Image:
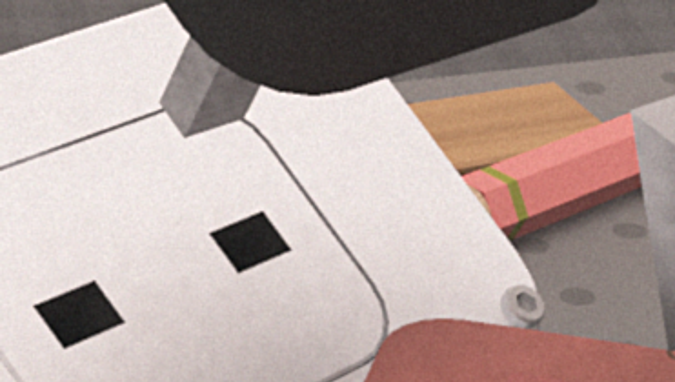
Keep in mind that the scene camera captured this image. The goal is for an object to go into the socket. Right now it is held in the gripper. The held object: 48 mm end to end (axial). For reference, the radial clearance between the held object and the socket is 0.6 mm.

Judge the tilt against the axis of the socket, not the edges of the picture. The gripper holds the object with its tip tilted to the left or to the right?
The tip is tilted to the right.
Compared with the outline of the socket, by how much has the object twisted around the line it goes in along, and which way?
Clockwise, 4°.
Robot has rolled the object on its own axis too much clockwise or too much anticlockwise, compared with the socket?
clockwise
